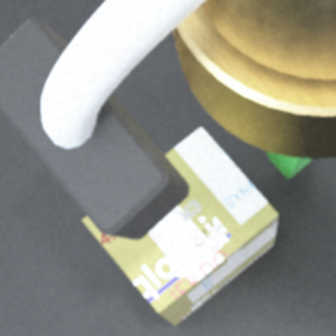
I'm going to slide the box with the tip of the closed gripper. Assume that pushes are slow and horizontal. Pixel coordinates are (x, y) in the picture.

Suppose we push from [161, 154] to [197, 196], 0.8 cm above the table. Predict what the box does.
It slides, and turns clockwise by about 10° (seen from above).
